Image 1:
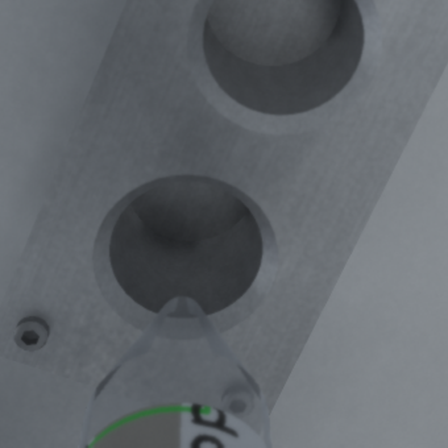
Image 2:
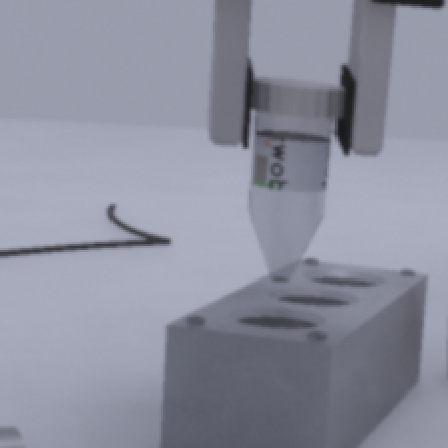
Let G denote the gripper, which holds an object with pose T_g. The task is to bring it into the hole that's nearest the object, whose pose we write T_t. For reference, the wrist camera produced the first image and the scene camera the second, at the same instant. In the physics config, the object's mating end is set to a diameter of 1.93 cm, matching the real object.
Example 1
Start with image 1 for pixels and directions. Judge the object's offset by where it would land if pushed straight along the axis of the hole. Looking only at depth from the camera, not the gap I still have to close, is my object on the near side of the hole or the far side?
It's on the far side.

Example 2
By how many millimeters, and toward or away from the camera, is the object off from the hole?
1.0 mm away from the camera.

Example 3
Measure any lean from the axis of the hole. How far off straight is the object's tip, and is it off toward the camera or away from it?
2.0°, toward the camera

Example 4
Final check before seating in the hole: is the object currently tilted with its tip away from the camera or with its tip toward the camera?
It is tilted with its tip 2.0° toward the camera.

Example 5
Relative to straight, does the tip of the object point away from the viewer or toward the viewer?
toward
